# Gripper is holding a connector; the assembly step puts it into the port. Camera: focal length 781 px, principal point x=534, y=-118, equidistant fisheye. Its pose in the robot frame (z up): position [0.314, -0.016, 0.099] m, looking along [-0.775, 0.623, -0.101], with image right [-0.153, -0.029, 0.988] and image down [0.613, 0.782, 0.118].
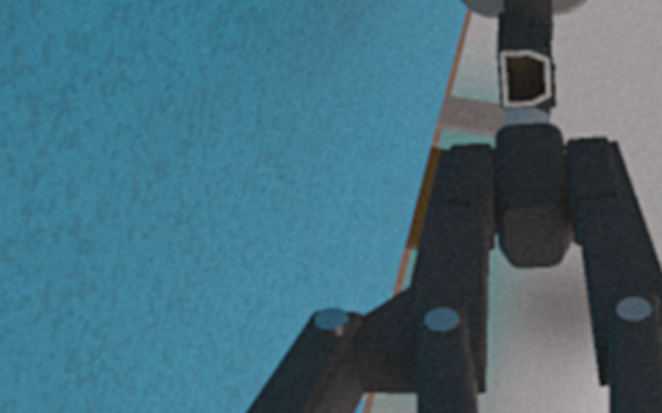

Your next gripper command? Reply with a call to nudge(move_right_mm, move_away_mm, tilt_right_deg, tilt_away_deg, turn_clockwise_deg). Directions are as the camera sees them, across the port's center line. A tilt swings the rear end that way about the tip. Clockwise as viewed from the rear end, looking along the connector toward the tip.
nudge(0.0, 0.0, 0, 0, 0)

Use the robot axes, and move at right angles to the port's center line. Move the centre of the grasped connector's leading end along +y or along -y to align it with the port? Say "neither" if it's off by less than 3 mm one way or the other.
neither

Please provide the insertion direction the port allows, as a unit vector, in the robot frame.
[-0.89, 0.43, -0.16]

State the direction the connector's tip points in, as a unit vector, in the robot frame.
[-0.89, 0.43, -0.16]

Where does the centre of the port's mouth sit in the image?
x=526, y=78

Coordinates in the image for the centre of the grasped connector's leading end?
x=528, y=132

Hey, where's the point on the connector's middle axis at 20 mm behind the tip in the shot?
x=531, y=186

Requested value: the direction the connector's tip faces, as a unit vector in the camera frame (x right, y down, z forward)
[-0.03, -0.23, 0.97]

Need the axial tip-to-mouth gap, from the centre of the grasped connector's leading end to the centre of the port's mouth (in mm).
24.7

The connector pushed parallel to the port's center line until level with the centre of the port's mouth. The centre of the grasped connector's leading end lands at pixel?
x=526, y=78

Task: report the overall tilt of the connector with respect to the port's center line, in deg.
0
